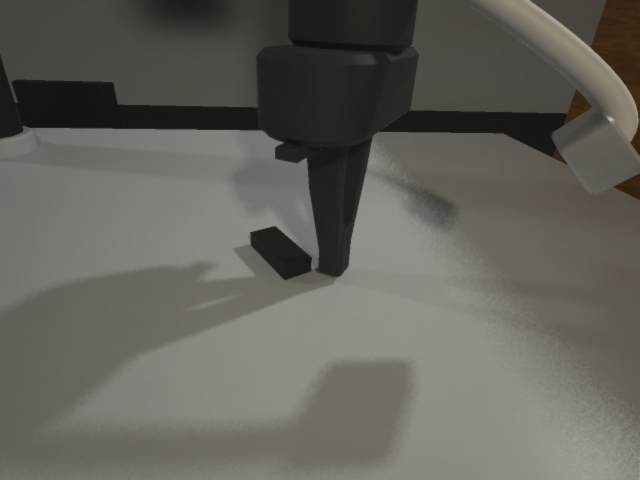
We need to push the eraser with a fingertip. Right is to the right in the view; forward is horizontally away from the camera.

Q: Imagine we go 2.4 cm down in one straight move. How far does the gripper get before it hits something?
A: About 0.6 cm
